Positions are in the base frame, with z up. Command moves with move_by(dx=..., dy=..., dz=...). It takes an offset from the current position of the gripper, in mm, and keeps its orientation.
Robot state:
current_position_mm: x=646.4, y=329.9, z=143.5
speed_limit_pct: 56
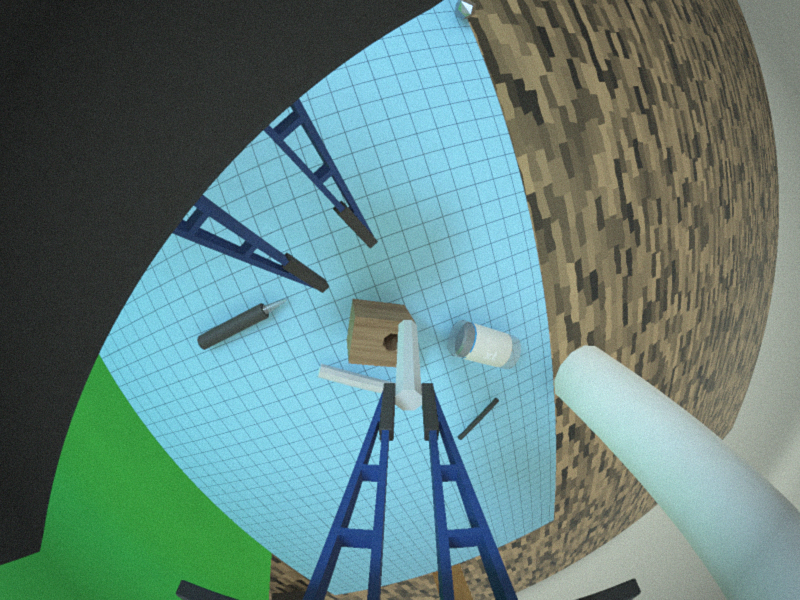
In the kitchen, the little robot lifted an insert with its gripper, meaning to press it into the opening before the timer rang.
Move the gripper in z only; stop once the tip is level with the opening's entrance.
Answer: move_by(dx=0.0, dy=0.0, dz=-23.5)
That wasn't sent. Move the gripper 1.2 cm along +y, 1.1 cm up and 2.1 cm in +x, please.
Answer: move_by(dx=21.0, dy=12.0, dz=11.0)
